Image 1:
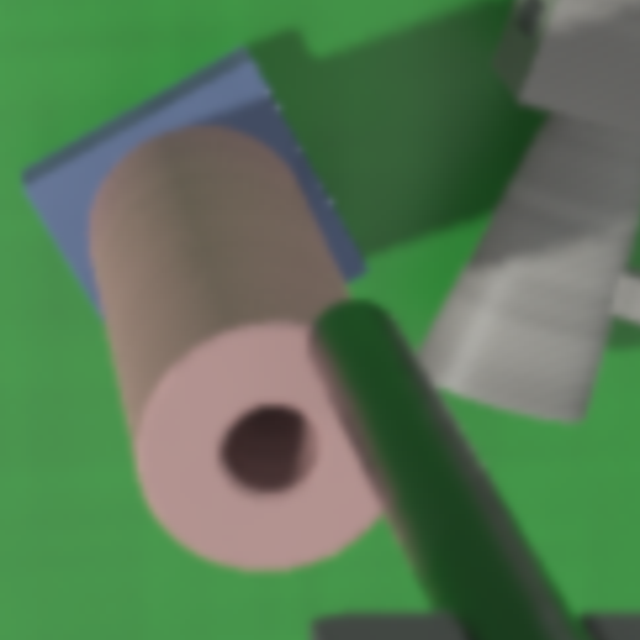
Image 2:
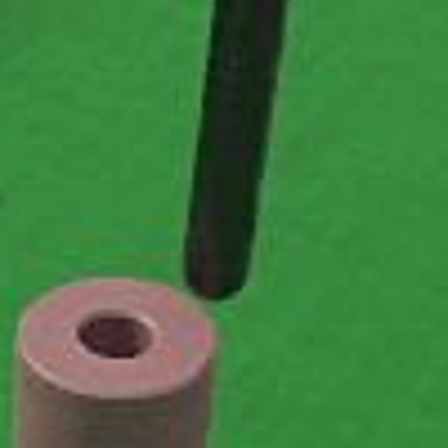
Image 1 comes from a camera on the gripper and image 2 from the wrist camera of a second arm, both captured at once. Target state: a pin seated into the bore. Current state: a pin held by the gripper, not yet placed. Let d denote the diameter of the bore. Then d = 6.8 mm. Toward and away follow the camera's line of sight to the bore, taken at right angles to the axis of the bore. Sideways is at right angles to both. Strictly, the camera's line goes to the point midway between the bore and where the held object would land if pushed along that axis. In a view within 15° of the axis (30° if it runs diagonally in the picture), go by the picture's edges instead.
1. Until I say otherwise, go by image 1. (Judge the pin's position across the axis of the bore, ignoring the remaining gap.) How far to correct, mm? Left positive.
7.6 mm
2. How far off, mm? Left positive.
-7.6 mm
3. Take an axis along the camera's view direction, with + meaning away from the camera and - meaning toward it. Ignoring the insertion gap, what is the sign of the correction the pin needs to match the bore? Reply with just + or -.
+
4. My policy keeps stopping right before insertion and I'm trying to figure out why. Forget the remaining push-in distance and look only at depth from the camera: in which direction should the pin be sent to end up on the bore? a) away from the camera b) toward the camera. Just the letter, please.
a
